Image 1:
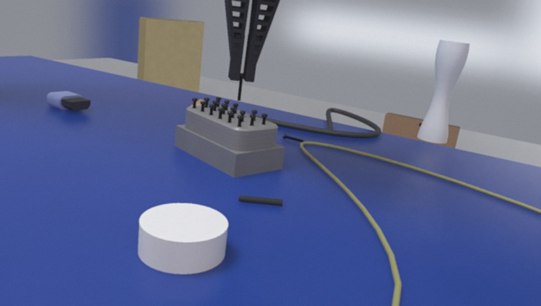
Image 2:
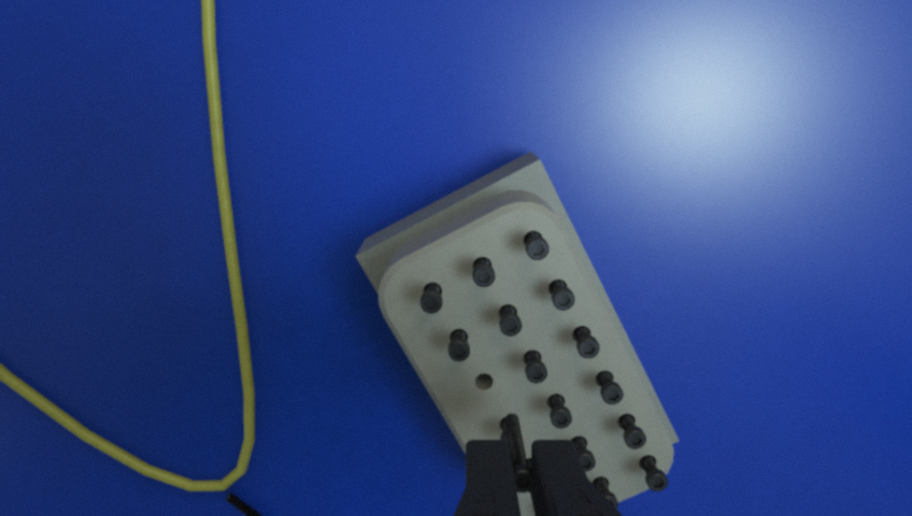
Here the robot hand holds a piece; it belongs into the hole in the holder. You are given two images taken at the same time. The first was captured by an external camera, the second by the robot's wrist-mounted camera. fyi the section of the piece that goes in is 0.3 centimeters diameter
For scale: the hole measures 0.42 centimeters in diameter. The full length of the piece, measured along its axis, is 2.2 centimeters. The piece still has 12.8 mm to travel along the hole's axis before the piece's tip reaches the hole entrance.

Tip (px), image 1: (238, 100)
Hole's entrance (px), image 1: (244, 116)
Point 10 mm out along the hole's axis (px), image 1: (245, 104)
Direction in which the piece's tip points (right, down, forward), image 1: [-0.12, 0.95, 0.29]
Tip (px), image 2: (511, 419)
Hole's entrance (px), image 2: (484, 381)
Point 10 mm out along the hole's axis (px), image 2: (486, 402)
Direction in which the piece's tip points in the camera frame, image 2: [0.00, -0.26, 0.97]
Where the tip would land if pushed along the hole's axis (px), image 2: (506, 390)
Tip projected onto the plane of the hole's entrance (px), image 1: (237, 115)
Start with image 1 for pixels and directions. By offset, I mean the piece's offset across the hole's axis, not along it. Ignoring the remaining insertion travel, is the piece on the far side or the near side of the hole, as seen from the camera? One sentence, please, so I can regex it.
It is on the far side.
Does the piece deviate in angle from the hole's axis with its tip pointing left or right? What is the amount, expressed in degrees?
0°
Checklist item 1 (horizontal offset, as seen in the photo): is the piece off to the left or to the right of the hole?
Left
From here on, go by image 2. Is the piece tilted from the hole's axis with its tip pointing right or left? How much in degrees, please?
0°
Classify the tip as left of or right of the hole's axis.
Right
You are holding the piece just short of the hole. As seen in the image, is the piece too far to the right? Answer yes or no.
Yes
